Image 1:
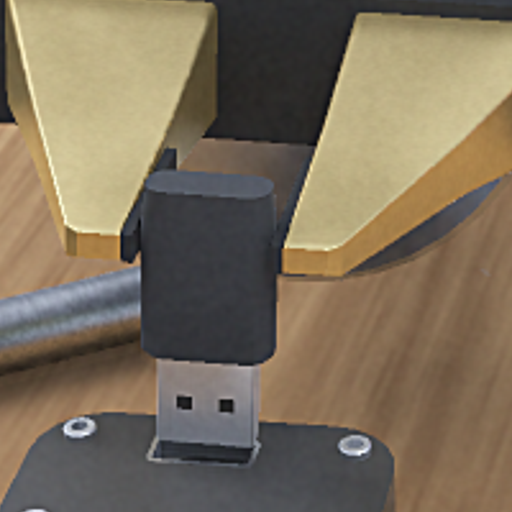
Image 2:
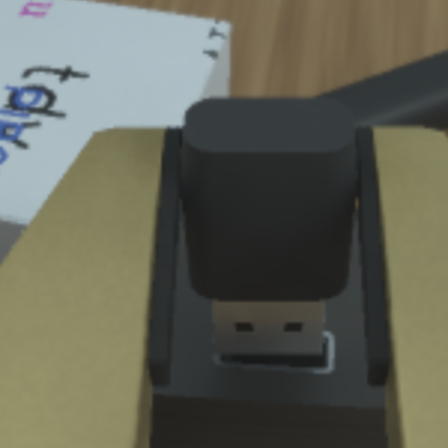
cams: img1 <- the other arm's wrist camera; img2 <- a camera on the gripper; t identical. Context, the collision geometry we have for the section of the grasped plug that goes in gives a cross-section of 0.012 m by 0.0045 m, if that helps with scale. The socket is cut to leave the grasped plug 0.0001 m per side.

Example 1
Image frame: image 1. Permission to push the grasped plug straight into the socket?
Not yet. Swing the grasped plug's upper end 4° left and 4° toward the camera, pivoting on its bottom. Roll it 3° clockwise, as seen from its upper end. Move the grasped plug 0.8 mm left. Then slide it straight in.
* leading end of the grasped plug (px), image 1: [208, 436]
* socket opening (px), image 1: [203, 450]
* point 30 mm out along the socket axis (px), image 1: [188, 239]
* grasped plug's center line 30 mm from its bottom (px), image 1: [209, 215]
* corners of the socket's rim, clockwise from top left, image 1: [160, 437], [255, 443], [247, 464], [150, 458]
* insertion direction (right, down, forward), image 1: [0.03, 0.91, 0.41]
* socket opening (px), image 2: [274, 349]
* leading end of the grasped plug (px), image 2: [268, 338]
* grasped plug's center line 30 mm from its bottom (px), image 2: [268, 155]
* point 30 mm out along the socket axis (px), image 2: [290, 153]
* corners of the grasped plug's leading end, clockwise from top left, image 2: [215, 322], [321, 322], [322, 355], [214, 355]
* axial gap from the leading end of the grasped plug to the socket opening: 2.1 mm
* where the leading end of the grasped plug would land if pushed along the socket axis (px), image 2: [267, 350]
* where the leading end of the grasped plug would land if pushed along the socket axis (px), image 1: [209, 450]
